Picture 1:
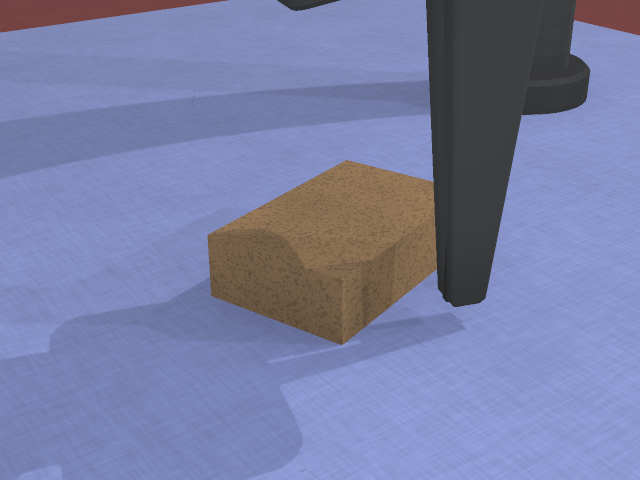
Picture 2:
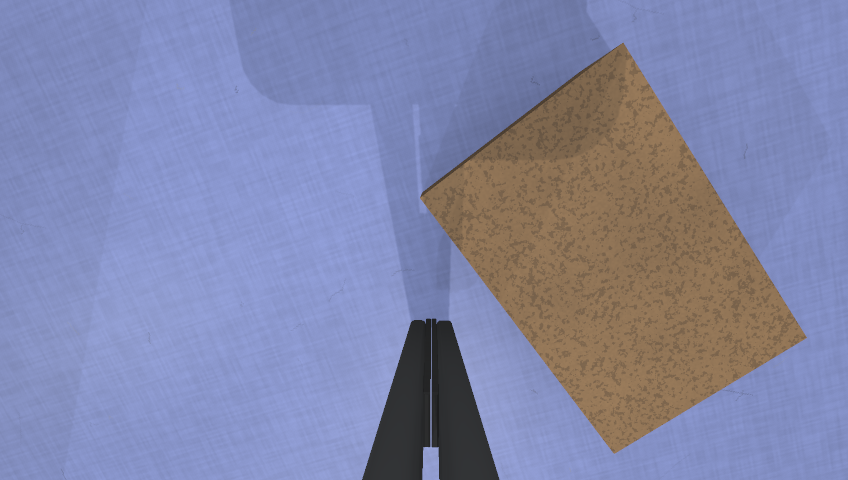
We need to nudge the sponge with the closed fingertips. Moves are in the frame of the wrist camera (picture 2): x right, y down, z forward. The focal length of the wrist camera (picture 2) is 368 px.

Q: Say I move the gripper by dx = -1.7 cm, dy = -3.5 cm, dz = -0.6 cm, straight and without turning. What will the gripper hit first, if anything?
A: Nothing

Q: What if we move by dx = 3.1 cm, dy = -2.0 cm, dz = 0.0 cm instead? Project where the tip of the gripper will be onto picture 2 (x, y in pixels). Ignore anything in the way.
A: [526, 275]

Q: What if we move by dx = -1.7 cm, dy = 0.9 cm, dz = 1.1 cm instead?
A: [382, 354]

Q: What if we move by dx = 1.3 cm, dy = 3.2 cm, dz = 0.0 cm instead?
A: [471, 437]
